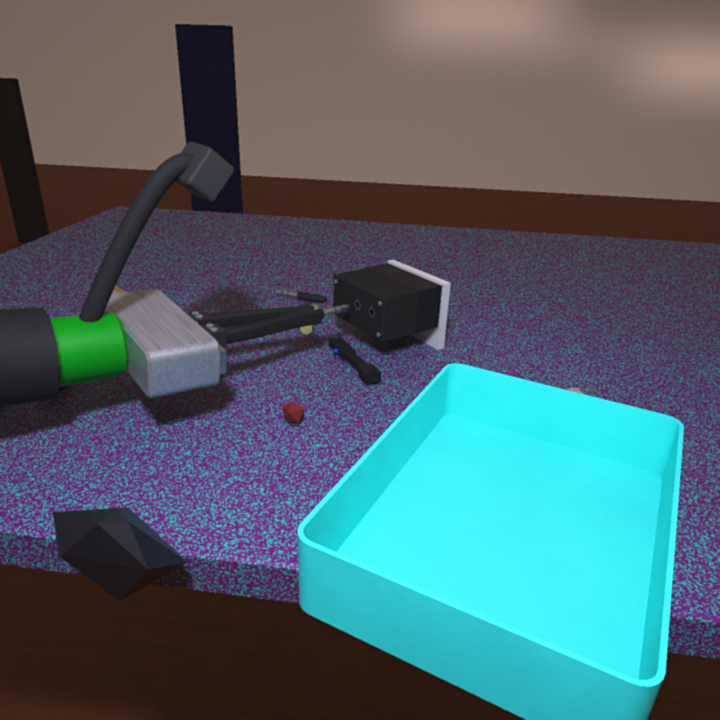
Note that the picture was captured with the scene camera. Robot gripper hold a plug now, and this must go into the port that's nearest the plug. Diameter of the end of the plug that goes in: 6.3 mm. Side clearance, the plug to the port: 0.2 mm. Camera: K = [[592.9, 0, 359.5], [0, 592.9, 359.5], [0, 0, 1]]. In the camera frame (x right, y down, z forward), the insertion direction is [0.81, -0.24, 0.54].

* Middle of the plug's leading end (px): (348, 306)
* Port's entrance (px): (357, 305)
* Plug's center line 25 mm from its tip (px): (326, 312)
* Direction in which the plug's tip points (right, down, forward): [0.81, -0.24, 0.54]
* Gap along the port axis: 8.5 mm
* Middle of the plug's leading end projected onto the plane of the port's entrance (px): (356, 305)
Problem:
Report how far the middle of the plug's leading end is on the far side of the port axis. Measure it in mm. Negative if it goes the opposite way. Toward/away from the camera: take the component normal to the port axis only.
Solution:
2.4
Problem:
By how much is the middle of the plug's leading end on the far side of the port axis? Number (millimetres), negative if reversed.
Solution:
2.4
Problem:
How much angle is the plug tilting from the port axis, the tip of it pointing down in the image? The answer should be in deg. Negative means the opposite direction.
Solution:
0
